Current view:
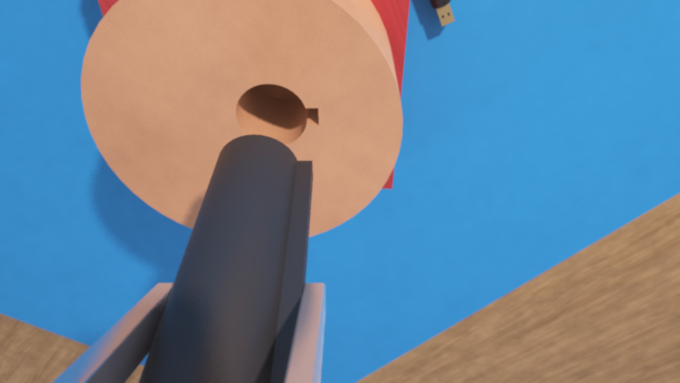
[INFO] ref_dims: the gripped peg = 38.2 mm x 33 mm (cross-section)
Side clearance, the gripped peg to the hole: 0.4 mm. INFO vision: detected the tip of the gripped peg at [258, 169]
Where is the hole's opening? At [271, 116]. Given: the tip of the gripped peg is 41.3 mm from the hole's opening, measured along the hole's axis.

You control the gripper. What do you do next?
It's lined up and straight, so guide it straight in.

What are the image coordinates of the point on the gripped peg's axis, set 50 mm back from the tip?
[237, 263]

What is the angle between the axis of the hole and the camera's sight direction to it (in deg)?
32 degrees

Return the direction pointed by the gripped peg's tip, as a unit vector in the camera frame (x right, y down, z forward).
[0.00, -0.63, 0.77]

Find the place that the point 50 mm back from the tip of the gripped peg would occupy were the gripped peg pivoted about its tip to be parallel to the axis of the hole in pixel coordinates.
[235, 263]

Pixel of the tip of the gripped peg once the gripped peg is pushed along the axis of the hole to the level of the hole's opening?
[271, 116]
